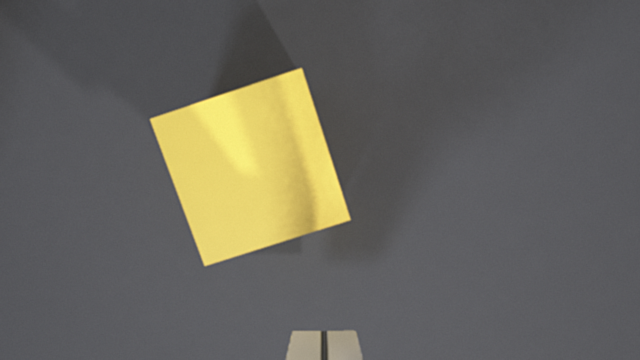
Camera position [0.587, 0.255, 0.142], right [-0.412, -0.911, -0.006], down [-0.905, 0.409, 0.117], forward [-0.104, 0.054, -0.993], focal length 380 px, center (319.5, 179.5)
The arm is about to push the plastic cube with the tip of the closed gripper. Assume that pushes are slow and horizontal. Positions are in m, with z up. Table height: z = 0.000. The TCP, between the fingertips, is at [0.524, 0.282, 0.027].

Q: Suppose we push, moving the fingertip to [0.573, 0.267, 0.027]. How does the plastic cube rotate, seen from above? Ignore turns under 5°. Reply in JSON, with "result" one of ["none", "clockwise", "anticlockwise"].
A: {"result": "anticlockwise"}

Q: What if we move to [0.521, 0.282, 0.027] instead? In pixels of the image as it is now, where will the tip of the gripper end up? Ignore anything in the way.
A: [329, 359]
